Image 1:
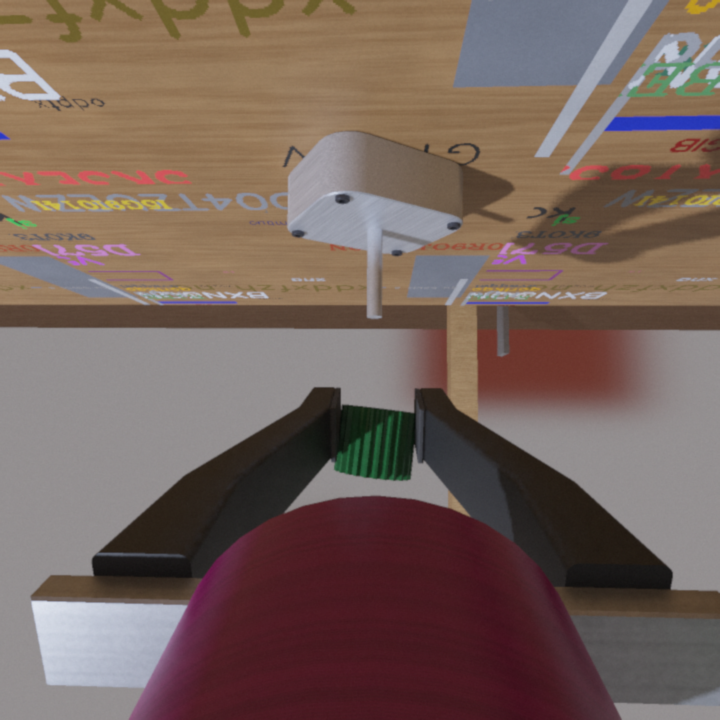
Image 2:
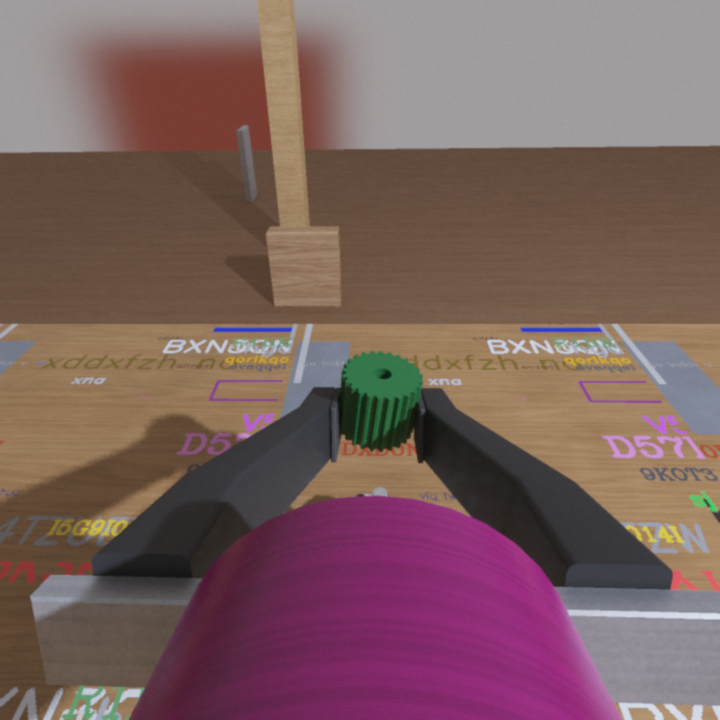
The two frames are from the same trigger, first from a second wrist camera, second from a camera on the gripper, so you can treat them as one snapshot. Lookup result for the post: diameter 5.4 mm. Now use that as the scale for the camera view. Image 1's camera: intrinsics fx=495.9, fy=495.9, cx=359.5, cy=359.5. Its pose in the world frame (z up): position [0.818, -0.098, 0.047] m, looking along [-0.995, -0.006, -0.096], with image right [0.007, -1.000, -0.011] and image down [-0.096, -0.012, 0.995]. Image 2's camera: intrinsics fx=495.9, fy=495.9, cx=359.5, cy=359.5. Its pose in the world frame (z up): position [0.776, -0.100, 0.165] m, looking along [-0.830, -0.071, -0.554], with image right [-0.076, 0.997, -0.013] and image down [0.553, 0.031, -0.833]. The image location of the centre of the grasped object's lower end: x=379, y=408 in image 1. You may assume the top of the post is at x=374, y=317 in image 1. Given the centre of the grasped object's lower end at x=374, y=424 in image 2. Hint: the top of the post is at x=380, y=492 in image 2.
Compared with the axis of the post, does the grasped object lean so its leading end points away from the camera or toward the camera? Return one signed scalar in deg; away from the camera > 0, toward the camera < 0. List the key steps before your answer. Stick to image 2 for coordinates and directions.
Leading end at x=374, y=424
20 mm back along its center line: x=381, y=380
If it were straight, that would be at x=375, y=379
The difference has a component of 0.7 px toward the camera
At about 1.76 px/mm, that's 0.7 / 1.76 = 0.4 mm
Its back end leans asin(0.4 / 20) = 1° that way, so its leading end points away from the camera
=> 1
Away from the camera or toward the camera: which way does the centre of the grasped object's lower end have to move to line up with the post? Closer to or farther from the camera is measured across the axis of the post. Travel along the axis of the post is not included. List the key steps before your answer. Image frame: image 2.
Image 2: leading end at x=374, y=424, post at x=380, y=492
Image 1: leading end at x=379, y=408, post at x=374, y=317
Let g be the gap along the axis, d the offset away from image 2's camera, and s the offset to the right in image 2
s ≈ -2.2 mm
In image 2 it looks 23.4 mm out along the axis: 0.66 g + 0.75 d + 0.01 s = 23.4
In image 1 it looks 32.4 mm out along the axis: 0.98 g + 0.18 d = 32.4
Solving: g = 32.6 mm, d = 2.5 mm
=> toward
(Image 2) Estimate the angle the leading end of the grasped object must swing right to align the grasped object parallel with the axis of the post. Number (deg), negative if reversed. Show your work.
Leading end at x=374, y=424
20 mm back along its center line: x=381, y=380
If it were straight, that would be at x=375, y=379
The difference has a component of 6.6 px right
At about 3.0 px/mm, that's 6.6 / 3.0 = 2.2 mm
Its back end leans asin(2.2 / 20) = 6° that way, so its leading end points left
=> 6
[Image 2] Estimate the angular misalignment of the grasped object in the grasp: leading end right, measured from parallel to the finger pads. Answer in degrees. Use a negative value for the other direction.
-6
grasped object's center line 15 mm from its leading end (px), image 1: x=374, y=451
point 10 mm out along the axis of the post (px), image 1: x=374, y=345
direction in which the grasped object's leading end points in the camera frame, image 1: [0.12, -0.99, 0.11]
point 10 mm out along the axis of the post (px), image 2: x=380, y=474
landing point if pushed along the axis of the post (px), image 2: x=374, y=487
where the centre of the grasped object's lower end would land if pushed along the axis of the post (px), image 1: x=380, y=318
